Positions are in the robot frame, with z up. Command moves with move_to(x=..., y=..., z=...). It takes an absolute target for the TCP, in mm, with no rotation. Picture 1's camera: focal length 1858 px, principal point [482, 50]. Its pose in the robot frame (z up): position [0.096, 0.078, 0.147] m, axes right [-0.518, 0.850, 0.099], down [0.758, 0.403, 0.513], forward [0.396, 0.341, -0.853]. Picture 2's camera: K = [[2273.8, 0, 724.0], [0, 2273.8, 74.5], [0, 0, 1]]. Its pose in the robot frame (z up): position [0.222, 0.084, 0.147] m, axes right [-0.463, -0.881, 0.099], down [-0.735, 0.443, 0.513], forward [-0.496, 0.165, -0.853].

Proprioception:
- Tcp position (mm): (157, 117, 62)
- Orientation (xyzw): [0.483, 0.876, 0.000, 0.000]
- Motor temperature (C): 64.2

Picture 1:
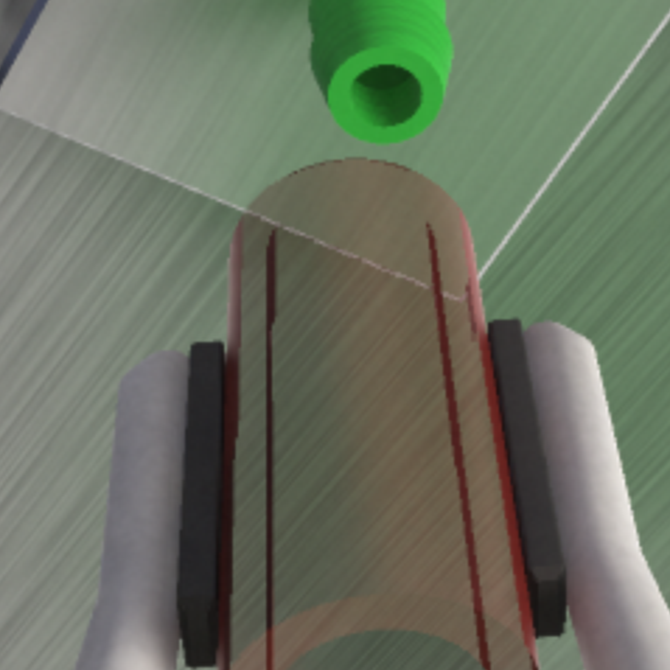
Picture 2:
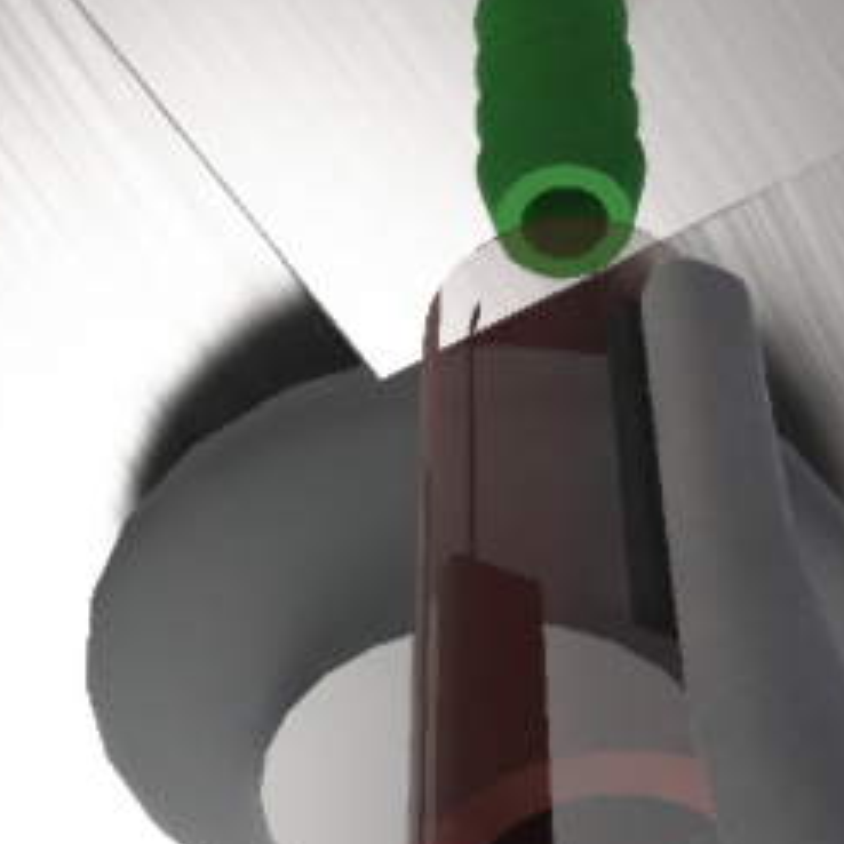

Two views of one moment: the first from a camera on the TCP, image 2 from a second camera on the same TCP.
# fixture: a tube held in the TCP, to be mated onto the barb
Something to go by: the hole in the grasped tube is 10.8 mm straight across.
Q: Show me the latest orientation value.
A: [0.483, 0.876, 0.000, 0.000]
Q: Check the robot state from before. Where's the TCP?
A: (157, 117, 62)
